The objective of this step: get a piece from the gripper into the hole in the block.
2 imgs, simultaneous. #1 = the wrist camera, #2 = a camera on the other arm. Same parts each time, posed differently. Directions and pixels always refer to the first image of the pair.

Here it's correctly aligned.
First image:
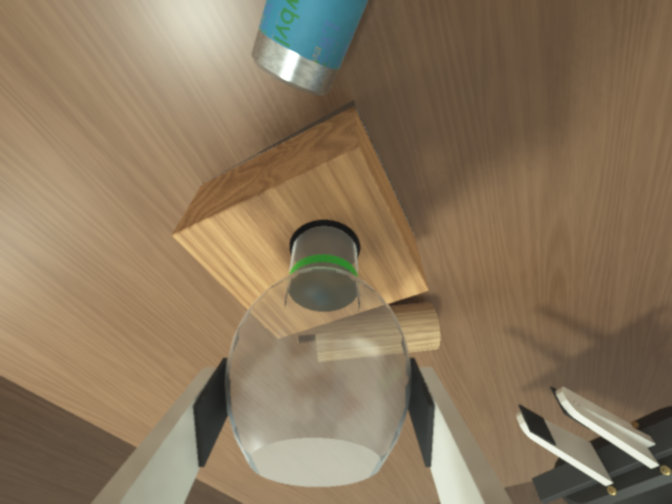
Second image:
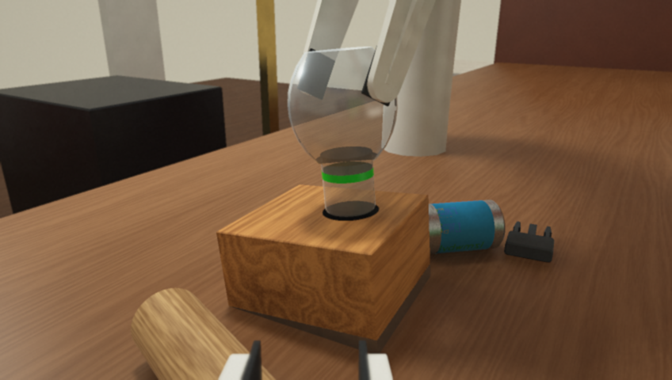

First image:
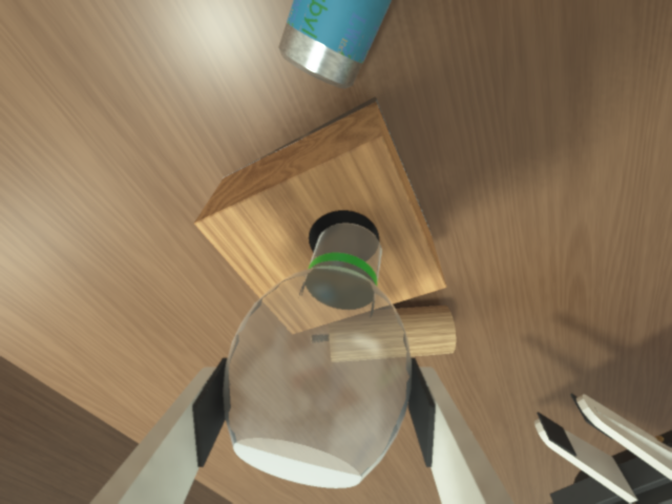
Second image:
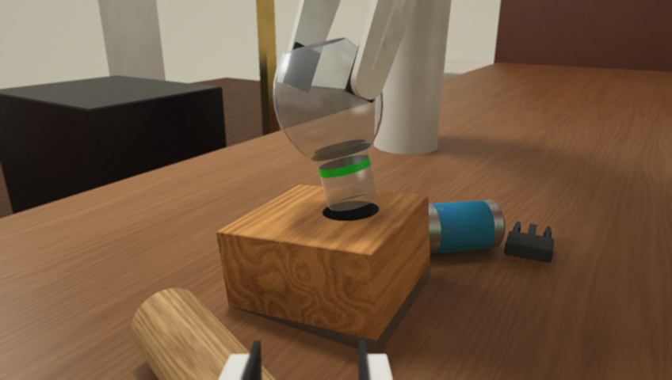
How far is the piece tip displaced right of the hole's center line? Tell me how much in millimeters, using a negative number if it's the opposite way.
3

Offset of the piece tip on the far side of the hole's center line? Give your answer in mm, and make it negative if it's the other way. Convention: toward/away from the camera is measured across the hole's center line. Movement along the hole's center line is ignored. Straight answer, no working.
0

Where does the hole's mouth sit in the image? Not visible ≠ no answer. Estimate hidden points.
[343, 240]

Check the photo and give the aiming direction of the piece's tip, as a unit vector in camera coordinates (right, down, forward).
[0.19, -0.67, 0.72]

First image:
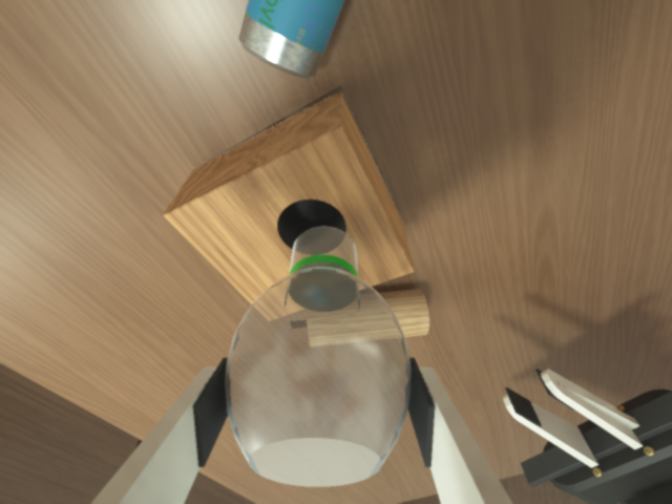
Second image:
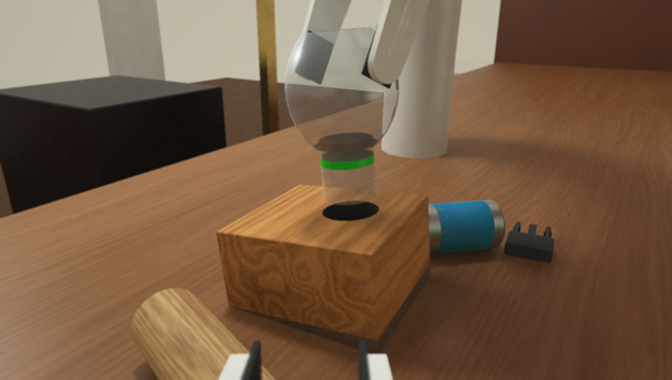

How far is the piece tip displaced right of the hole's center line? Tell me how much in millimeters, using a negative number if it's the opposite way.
6

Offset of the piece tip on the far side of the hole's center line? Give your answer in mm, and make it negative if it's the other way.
3

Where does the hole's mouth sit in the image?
[311, 228]

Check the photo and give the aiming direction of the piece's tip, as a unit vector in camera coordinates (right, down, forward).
[0.00, -0.64, 0.77]

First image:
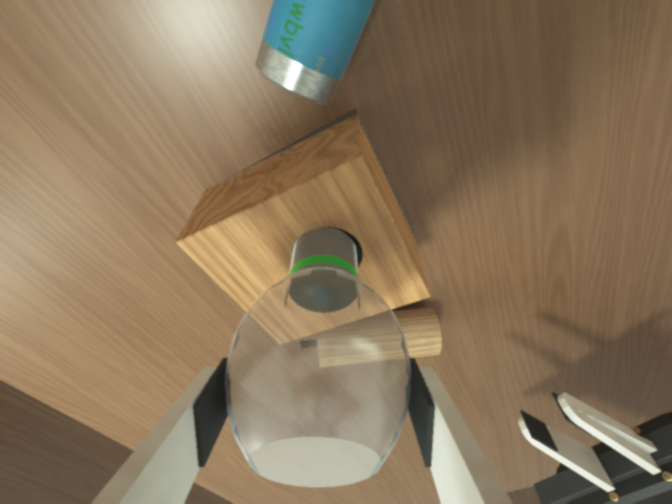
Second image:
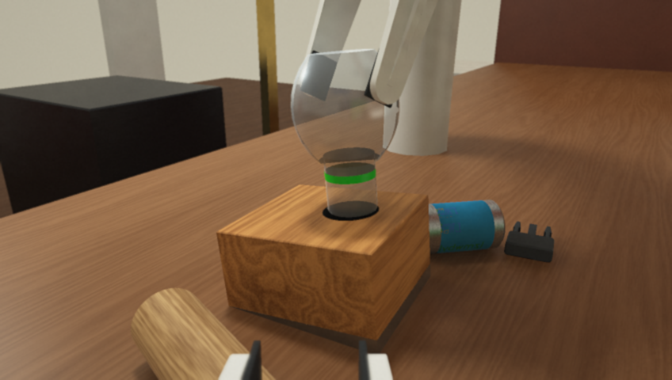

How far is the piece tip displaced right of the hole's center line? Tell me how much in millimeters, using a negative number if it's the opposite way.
-1

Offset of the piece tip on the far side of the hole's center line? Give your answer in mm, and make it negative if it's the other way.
-2

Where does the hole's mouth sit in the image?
[327, 255]

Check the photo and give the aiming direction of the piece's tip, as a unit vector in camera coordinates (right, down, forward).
[0.00, -0.64, 0.77]
